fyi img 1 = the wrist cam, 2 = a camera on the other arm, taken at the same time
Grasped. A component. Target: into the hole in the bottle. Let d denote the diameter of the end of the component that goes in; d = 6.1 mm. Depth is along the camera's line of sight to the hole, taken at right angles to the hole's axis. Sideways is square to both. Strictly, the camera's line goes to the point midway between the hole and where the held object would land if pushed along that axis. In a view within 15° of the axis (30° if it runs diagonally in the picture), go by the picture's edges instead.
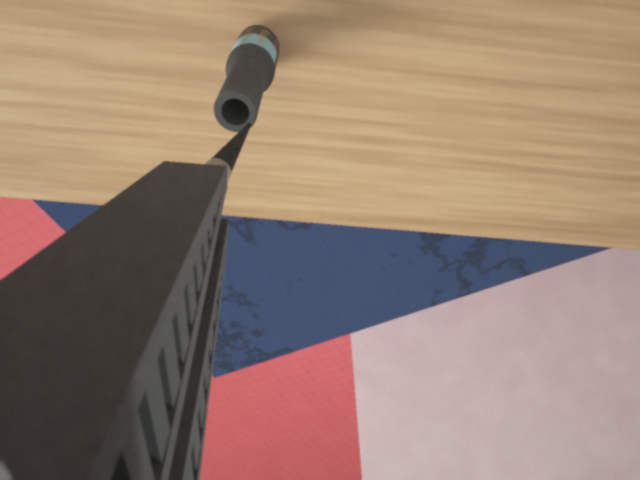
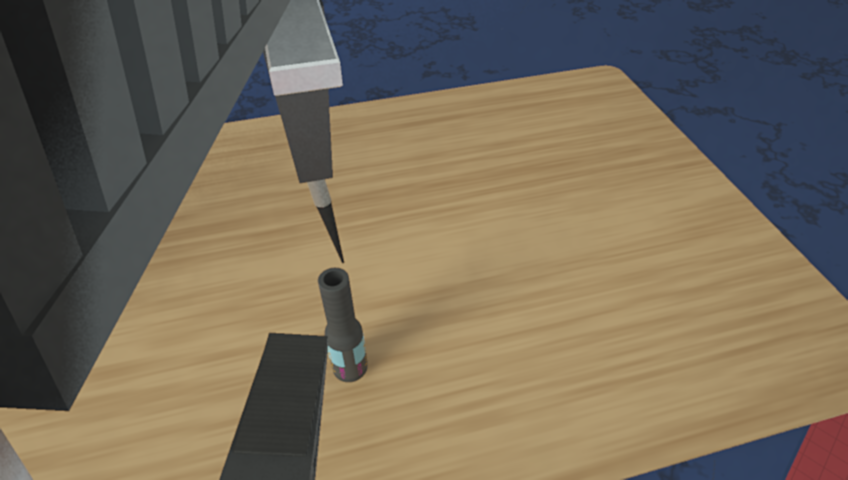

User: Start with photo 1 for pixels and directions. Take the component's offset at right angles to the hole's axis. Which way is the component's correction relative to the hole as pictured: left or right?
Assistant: Left
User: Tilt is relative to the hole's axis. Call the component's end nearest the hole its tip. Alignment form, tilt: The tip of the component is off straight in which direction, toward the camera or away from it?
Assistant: The tip is off straight by 2° away from the camera.
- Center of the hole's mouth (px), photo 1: [235, 112]
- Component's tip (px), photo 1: [249, 124]
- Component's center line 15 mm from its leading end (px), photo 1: [236, 142]
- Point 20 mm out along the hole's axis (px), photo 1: [225, 140]
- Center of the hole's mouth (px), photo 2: [333, 278]
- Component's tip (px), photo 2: [343, 262]
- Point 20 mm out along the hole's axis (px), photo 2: [327, 247]
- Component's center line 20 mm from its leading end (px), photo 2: [331, 228]
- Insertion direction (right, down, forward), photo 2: [0.00, 0.69, 0.73]
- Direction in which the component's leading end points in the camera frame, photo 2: [0.13, 0.71, 0.69]
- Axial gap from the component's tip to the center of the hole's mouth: 9 mm
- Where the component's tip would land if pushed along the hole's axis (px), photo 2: [345, 275]
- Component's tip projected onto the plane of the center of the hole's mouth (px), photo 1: [252, 113]
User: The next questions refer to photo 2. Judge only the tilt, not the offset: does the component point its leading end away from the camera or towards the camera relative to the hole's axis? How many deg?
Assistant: 4° towards
